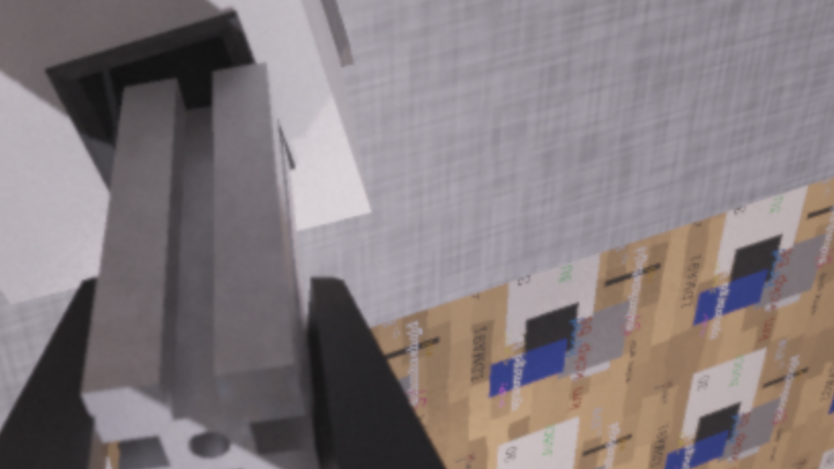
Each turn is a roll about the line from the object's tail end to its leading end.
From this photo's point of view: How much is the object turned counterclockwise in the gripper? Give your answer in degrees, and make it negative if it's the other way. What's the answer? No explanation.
12
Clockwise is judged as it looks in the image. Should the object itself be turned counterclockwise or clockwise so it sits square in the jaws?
clockwise
